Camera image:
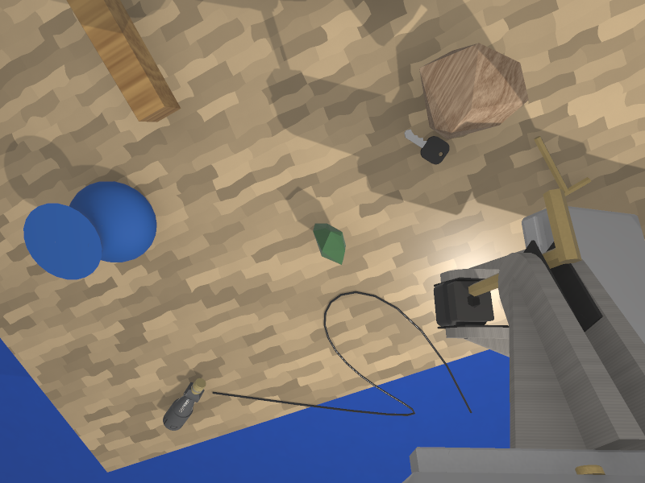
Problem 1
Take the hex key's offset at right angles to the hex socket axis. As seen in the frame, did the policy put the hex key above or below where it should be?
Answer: Above
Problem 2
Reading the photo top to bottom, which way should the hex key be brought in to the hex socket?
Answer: Toward the bottom
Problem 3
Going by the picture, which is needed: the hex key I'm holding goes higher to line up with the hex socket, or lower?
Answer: lower
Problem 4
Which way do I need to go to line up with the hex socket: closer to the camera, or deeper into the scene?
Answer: Closer to the camera.
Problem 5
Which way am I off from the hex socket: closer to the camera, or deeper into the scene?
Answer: Deeper into the scene.
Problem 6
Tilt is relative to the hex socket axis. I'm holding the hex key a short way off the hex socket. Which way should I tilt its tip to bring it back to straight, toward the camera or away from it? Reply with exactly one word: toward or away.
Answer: away
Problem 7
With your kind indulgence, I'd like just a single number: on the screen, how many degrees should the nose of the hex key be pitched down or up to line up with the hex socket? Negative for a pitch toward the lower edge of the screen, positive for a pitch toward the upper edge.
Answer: +2°
